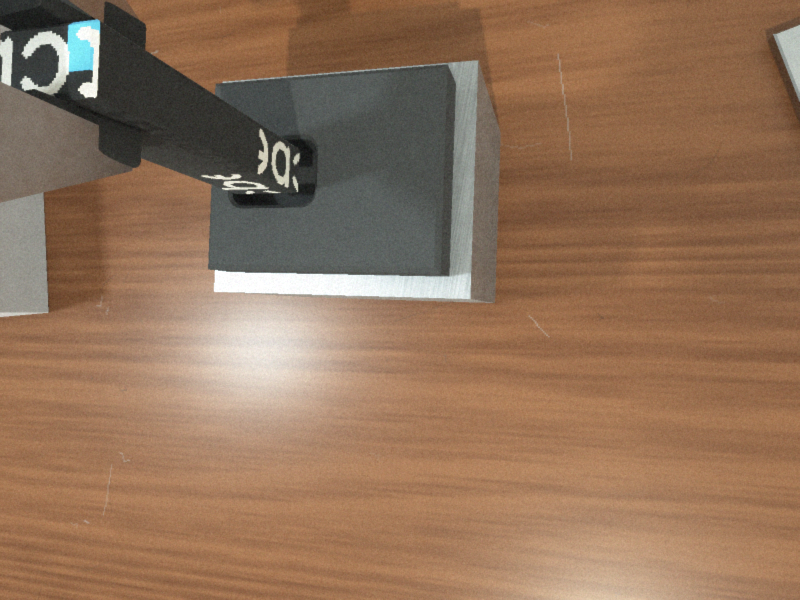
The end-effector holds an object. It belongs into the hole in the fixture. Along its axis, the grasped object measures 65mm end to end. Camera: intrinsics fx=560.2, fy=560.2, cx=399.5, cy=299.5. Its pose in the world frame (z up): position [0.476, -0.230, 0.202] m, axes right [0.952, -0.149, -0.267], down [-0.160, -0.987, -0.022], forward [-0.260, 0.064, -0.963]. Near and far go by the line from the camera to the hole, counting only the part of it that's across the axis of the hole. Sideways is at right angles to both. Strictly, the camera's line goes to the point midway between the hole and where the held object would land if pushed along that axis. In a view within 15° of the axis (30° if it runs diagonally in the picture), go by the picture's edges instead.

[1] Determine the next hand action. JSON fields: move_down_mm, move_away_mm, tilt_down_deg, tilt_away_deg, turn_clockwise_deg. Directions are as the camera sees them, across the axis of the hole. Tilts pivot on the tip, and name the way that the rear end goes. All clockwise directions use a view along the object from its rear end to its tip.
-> {"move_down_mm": -0.5, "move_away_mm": -0.3, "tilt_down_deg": 0, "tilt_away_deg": 0, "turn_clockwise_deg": 0}

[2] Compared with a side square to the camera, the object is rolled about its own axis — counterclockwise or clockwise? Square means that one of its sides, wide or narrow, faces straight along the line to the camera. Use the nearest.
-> Counterclockwise

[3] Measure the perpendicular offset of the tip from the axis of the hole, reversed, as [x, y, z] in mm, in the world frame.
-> [0.6, 0.2, 0.0]

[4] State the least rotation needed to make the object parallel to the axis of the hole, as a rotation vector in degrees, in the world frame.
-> [0, 0, 0]
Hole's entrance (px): [271, 172]
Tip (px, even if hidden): [268, 172]
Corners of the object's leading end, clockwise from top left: [240, 154], [298, 151], [296, 190], [238, 192]
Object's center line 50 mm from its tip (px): [120, 99]
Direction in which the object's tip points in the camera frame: [0.27, 0.02, 0.96]
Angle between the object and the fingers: 6°
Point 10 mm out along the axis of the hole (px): [251, 161]
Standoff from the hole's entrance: 1.0 mm
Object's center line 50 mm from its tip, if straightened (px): [120, 99]
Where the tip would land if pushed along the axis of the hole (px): [270, 173]
